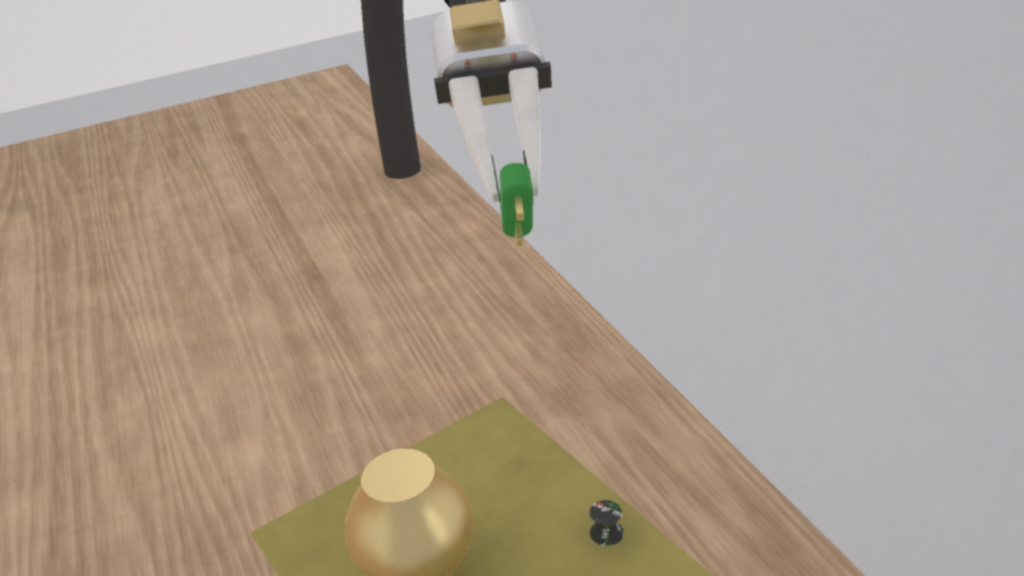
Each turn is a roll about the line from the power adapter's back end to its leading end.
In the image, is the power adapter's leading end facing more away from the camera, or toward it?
toward

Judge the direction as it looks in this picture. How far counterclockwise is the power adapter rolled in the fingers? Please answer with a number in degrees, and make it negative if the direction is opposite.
-5

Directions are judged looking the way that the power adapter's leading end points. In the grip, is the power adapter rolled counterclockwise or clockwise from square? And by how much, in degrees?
counterclockwise, 5°
